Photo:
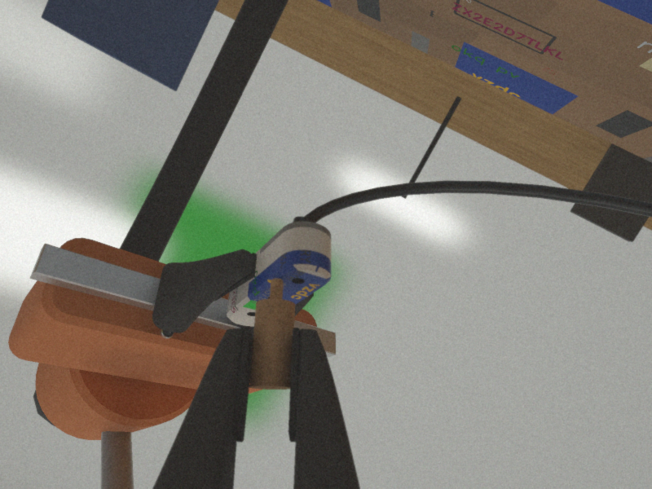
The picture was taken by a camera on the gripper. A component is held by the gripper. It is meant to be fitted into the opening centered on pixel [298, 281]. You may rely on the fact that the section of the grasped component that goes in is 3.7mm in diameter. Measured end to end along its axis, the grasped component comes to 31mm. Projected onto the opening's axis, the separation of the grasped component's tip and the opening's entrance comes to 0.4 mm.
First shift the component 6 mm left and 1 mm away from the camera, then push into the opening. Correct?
No. That move goes the wrong way. Tilt the component's tail end 8° toward the camera, pivoting on its tip. Move the component 6 mm right and 1 mm away from the camera. Then guide it straight in.
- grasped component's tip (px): (277, 279)
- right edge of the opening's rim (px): (304, 281)
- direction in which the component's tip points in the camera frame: [0.02, -0.92, 0.39]
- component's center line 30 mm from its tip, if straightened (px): (270, 383)
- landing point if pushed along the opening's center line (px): (277, 278)
